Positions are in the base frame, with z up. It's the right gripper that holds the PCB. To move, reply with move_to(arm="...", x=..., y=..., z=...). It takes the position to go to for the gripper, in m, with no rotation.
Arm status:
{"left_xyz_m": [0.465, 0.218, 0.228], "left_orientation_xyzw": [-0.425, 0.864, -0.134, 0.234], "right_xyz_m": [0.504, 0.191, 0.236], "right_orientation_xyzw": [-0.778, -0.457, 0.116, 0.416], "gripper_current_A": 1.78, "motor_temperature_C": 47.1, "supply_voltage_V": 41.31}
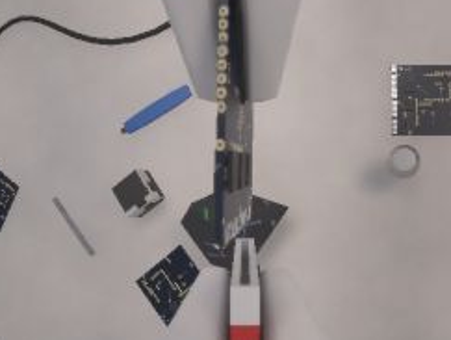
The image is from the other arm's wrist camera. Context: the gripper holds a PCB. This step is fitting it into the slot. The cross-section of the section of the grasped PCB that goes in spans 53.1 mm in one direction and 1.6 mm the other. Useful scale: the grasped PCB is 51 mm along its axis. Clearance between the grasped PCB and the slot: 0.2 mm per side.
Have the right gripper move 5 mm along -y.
move_to(arm="right", x=0.504, y=0.186, z=0.236)
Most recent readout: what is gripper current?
1.78 A
